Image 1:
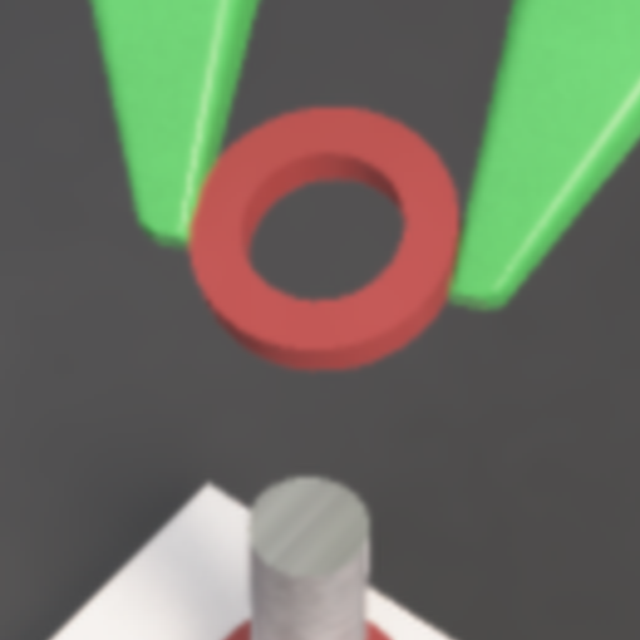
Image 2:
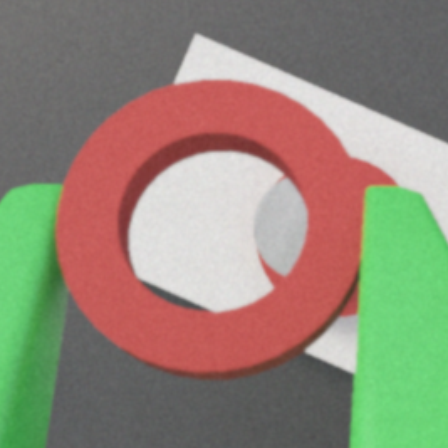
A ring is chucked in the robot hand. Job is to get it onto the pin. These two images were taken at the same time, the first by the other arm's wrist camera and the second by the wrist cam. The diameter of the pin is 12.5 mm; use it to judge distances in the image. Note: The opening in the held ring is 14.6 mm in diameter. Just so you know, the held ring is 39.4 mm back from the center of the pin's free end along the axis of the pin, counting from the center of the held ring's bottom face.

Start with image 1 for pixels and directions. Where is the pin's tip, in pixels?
(308, 526)
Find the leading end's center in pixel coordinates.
(329, 250)
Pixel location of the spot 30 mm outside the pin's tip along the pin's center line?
(308, 336)
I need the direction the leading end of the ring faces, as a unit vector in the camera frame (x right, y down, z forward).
[0.14, 0.31, 0.94]
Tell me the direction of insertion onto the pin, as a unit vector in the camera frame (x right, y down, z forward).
[0.00, 0.52, 0.85]
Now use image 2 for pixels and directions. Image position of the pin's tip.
(305, 227)
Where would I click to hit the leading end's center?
(220, 236)
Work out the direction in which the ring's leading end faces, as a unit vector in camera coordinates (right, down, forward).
[-0.06, 0.26, 0.97]
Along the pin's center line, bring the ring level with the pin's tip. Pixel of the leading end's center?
(294, 247)
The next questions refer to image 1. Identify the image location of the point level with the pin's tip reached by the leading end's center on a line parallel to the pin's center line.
(326, 511)
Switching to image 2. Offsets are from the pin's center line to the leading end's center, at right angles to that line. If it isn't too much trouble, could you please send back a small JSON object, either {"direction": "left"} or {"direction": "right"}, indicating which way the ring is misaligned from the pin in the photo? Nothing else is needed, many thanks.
{"direction": "left"}
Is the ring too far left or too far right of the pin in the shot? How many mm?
Left, 1.3 mm
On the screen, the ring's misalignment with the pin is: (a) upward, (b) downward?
(b) downward
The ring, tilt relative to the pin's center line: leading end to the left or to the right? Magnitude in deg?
4 degrees left
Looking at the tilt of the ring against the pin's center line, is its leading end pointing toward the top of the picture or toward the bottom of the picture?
down
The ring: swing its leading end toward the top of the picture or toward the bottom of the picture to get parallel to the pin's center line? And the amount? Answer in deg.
15 degrees up
